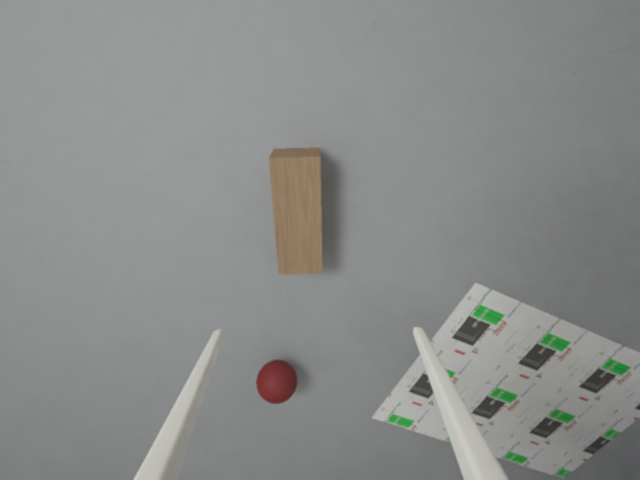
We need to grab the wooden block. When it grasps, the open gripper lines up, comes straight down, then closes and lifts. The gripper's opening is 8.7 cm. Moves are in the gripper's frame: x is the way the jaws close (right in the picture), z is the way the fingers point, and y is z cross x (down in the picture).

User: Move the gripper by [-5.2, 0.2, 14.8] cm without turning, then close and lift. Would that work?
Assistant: No.

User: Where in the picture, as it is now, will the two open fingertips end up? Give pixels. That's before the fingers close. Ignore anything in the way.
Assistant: [203, 216] and [307, 215]
